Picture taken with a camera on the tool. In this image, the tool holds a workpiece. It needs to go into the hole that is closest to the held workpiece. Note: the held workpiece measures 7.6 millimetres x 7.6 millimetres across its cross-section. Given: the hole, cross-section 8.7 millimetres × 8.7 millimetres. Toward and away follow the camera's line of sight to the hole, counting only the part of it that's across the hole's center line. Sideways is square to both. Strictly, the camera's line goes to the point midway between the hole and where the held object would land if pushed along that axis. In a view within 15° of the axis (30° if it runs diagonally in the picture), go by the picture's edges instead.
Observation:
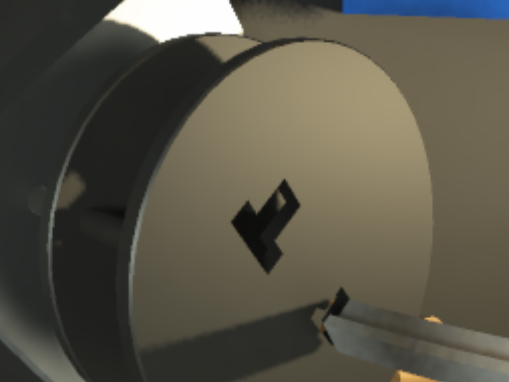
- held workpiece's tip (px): [340, 321]
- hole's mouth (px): [334, 312]
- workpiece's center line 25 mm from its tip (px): [473, 357]
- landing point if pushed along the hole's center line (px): [330, 318]
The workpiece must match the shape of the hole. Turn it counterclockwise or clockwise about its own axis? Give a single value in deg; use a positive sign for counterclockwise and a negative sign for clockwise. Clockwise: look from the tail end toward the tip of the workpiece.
6
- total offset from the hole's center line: 1.2 mm
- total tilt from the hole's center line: 4°
